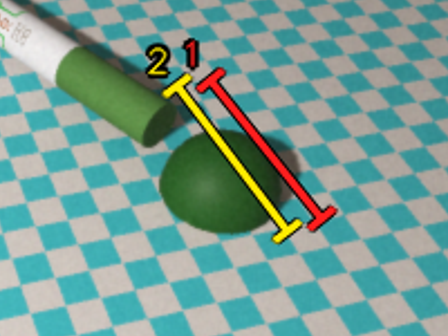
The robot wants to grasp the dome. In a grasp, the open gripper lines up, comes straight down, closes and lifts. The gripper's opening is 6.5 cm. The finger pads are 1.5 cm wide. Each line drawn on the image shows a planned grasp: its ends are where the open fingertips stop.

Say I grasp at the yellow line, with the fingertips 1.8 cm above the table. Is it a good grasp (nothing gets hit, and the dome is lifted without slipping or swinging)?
No.
